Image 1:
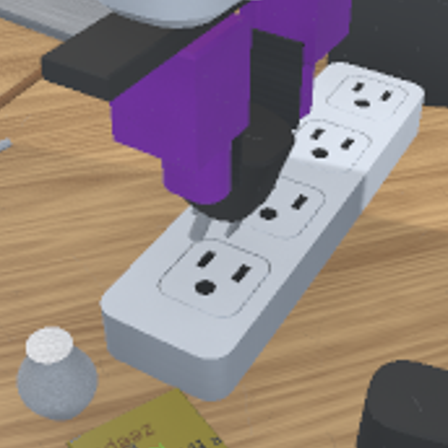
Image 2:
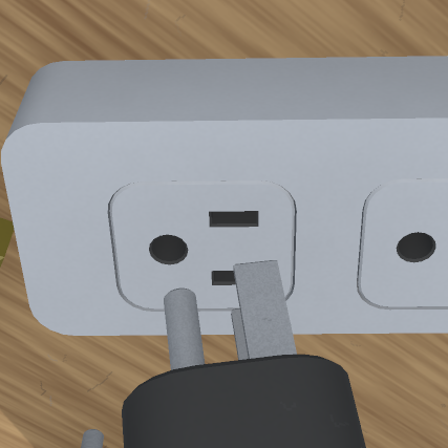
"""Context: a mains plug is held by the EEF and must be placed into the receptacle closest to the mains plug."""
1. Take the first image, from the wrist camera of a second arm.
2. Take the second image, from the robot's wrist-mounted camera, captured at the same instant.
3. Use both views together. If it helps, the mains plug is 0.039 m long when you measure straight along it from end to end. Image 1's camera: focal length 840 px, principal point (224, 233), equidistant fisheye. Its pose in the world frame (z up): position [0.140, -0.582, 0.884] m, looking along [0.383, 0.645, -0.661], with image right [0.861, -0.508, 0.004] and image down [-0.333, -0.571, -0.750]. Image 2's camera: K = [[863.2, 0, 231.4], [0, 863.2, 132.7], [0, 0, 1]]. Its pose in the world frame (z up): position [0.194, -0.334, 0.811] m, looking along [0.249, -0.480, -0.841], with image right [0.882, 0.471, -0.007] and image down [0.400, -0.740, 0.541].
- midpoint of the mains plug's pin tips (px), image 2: (218, 290)
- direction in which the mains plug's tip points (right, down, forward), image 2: [-0.14, -0.75, 0.65]
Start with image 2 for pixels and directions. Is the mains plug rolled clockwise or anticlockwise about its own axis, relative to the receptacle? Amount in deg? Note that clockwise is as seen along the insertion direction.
2° clockwise
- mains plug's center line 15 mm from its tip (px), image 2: (233, 385)
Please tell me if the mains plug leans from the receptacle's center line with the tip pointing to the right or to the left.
left
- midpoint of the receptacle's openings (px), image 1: (215, 276)
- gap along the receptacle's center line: 15.1 mm
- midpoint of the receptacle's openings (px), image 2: (203, 249)
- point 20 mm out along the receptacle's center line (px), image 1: (214, 227)
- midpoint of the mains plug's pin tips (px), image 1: (205, 229)
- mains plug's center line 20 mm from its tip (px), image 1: (227, 180)
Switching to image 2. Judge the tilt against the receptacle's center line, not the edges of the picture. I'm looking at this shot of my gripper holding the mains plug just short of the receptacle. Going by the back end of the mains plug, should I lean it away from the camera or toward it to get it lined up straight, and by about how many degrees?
Toward the camera, 16°
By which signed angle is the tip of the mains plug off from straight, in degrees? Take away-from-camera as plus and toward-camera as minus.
-16°
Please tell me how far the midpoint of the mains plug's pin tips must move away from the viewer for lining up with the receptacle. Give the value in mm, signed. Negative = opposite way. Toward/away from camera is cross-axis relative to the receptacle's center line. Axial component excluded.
5.1
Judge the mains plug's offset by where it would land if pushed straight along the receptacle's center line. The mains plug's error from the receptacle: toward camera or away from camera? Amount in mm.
Toward camera, 5.1 mm.
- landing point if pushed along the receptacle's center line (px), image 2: (220, 226)
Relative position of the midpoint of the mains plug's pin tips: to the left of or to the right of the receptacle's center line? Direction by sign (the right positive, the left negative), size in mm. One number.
2.6
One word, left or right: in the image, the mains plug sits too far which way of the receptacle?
right
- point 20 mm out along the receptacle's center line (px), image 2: (199, 338)
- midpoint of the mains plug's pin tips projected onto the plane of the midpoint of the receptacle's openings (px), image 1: (206, 264)
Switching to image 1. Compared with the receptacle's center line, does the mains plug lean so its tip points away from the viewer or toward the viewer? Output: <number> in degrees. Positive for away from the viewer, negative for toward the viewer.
1
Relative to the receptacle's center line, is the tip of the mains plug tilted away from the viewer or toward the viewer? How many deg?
1° away
